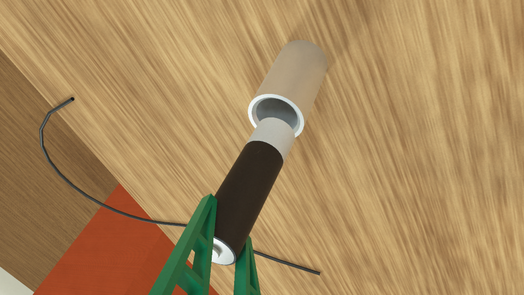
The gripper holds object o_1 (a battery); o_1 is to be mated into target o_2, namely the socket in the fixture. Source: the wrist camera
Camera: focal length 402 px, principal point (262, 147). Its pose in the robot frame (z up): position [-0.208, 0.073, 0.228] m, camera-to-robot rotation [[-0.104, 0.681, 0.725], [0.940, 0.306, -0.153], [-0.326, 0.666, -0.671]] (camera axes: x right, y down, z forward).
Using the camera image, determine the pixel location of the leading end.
(276, 133)

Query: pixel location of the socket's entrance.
(275, 118)

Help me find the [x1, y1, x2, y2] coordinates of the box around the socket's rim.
[255, 100, 296, 135]

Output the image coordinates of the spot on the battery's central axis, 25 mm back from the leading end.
(255, 170)

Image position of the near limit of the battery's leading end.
(282, 119)

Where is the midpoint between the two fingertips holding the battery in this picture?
(227, 218)

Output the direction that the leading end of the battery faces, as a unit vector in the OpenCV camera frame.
[0.36, -0.65, 0.67]

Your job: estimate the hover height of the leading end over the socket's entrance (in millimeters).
12.3

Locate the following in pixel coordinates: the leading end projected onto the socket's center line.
(267, 134)

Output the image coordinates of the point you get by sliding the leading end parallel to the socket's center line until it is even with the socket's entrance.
(284, 116)

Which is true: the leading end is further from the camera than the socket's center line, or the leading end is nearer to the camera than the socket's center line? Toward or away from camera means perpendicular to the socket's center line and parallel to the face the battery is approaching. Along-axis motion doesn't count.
nearer

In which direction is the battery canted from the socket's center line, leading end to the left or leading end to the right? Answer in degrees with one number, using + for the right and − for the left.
2

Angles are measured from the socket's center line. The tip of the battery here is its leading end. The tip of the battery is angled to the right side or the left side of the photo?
It is angled to the right side.

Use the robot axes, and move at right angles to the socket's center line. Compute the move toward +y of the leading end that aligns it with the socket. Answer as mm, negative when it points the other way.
-3.9

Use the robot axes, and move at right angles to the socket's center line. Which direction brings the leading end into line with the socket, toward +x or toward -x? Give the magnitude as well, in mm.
2.7 mm +x

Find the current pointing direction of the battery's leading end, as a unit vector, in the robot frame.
[0.01, 0.04, -1.00]

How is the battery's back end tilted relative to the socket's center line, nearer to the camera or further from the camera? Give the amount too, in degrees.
0°

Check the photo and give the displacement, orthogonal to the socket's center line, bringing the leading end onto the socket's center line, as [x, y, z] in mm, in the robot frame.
[2.7, -3.9, 0.0]
